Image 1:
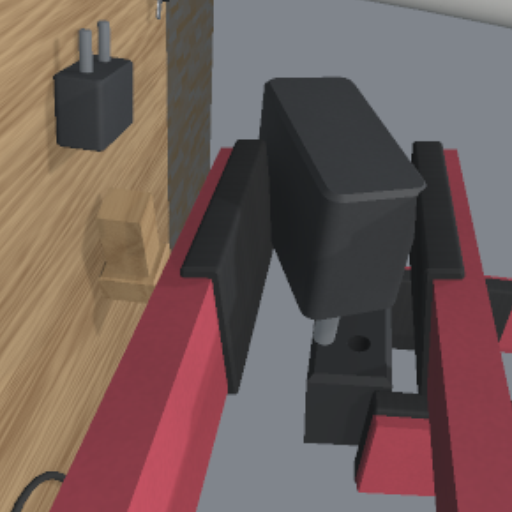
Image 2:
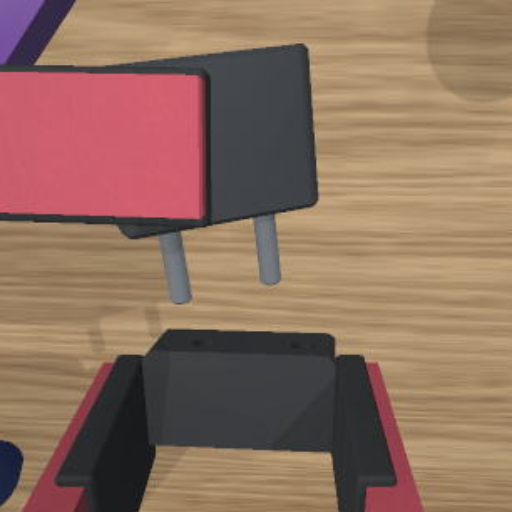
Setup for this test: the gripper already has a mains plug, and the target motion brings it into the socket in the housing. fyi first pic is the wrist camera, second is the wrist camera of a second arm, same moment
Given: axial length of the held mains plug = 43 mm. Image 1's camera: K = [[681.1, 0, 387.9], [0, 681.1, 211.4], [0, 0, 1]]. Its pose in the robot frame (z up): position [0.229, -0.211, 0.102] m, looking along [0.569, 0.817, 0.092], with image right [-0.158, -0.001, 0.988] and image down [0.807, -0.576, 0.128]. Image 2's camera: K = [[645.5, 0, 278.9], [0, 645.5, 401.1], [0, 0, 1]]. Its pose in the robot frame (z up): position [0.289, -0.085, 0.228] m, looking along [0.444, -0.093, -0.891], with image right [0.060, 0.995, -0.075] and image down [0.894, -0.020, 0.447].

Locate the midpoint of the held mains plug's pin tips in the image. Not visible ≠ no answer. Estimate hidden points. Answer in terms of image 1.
(308, 303)

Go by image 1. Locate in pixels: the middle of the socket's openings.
(360, 314)

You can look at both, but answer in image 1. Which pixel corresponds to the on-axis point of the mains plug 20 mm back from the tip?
(322, 230)

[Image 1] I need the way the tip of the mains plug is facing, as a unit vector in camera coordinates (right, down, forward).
[-0.20, 0.78, 0.59]

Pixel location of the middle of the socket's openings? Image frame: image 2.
(253, 344)

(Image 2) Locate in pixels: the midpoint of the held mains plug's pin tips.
(227, 291)

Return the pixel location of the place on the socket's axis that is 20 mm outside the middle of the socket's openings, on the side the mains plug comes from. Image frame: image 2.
(253, 238)

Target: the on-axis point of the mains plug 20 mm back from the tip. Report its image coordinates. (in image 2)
(212, 190)

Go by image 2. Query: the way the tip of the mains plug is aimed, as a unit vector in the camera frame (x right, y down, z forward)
[0.10, 0.87, 0.48]

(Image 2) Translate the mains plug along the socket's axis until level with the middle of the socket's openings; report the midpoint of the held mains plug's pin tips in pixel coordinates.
(228, 326)

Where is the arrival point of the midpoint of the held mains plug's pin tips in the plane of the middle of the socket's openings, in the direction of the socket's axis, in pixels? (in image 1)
(307, 331)

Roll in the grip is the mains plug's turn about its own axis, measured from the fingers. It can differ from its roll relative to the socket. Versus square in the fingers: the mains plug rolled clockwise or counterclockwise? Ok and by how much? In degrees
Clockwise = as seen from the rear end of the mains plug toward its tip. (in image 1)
23° counterclockwise

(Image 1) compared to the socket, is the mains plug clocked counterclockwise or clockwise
counterclockwise

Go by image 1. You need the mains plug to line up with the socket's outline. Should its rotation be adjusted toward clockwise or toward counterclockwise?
It should be adjusted toward clockwise.

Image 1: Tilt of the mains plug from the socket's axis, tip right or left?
left

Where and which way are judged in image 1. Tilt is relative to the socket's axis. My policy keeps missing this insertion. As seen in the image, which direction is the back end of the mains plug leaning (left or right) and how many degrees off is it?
Right, 6 degrees

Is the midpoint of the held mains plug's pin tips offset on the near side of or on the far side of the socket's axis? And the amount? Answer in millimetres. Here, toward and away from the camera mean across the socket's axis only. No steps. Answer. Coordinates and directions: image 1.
6.5 mm to the near side

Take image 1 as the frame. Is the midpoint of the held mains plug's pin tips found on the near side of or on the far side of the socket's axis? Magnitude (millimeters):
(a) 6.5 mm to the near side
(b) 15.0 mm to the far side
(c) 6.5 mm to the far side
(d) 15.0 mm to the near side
a

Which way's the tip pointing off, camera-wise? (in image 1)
Away from the camera.

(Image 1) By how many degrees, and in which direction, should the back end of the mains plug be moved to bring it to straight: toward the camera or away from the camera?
6°, away from the camera

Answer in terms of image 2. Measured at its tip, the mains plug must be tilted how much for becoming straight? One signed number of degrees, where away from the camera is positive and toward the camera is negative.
-6°

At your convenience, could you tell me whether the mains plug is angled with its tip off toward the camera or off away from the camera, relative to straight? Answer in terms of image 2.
Away

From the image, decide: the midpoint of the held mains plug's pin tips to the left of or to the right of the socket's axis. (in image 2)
left

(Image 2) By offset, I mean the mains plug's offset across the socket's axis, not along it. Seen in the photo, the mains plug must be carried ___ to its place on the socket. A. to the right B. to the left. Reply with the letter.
A

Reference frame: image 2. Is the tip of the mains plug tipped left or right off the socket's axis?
right
